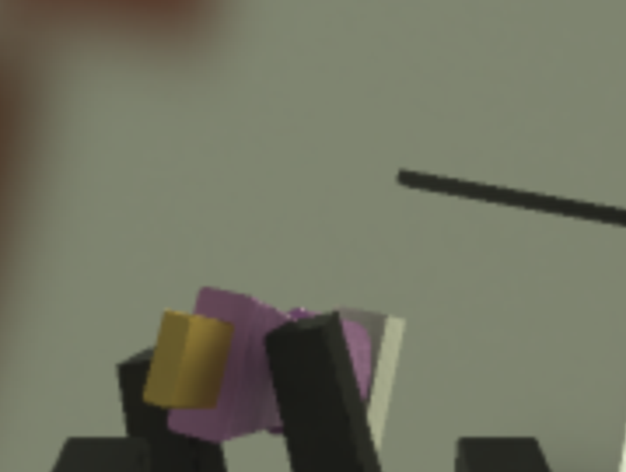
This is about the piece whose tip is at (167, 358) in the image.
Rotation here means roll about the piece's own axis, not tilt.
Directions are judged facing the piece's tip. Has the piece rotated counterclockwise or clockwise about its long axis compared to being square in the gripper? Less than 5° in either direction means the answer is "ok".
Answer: Clockwise

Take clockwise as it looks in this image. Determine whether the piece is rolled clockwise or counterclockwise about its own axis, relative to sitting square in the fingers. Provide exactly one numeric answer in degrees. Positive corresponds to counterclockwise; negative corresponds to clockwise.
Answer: -23

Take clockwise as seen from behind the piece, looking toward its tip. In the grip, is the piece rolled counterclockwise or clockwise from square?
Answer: Counterclockwise

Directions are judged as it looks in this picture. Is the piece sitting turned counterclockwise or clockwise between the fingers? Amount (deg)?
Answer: Clockwise, 23°
